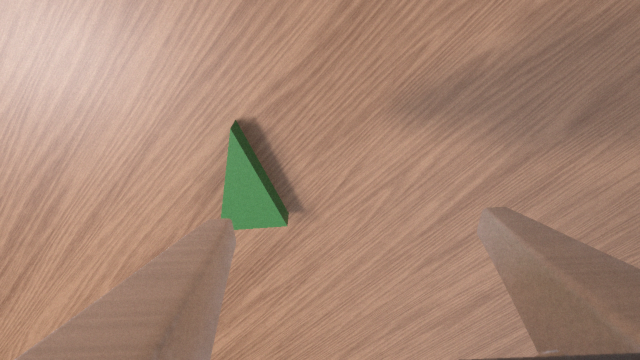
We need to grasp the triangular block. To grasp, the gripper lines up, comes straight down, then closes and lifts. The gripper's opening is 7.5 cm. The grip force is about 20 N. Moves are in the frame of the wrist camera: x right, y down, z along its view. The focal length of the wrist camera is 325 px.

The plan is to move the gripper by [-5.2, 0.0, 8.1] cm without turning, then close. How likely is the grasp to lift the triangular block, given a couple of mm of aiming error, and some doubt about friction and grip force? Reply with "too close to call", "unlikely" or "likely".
too close to call
